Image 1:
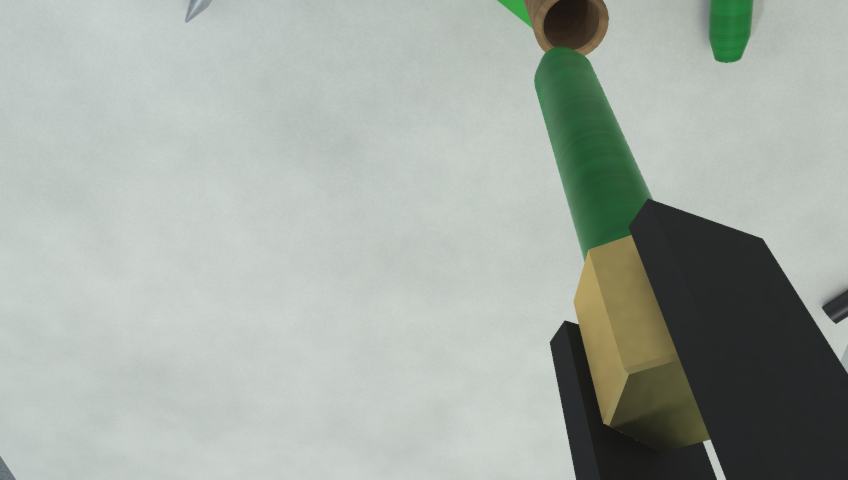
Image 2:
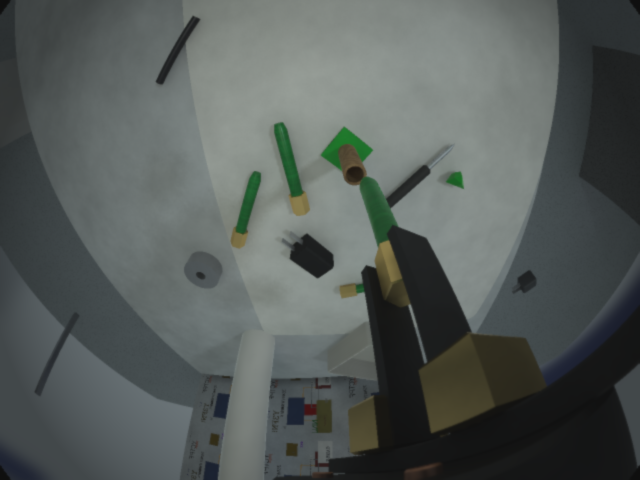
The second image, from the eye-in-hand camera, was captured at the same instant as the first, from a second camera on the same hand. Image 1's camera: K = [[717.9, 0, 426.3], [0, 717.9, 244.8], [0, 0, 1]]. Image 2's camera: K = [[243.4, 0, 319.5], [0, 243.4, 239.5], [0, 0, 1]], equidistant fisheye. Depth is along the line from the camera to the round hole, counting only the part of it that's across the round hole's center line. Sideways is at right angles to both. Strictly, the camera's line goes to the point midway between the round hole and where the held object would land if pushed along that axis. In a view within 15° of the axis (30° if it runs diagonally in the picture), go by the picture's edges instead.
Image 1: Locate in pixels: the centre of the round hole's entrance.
[571, 24]
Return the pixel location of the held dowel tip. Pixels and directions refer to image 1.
[558, 64]
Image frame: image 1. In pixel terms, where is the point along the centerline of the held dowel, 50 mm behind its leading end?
[609, 202]
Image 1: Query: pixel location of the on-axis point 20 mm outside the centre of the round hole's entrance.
[587, 61]
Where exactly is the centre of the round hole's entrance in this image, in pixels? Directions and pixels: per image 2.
[355, 174]
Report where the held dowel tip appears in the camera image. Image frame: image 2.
[366, 182]
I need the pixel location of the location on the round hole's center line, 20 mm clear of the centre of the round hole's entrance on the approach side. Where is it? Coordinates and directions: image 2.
[359, 186]
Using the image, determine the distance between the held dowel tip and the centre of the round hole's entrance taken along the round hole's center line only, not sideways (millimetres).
16.9 mm
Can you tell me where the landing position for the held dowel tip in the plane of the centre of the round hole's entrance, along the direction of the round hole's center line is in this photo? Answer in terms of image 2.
[362, 172]
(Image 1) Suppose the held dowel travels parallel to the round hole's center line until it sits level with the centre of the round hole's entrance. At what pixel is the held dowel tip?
[547, 33]
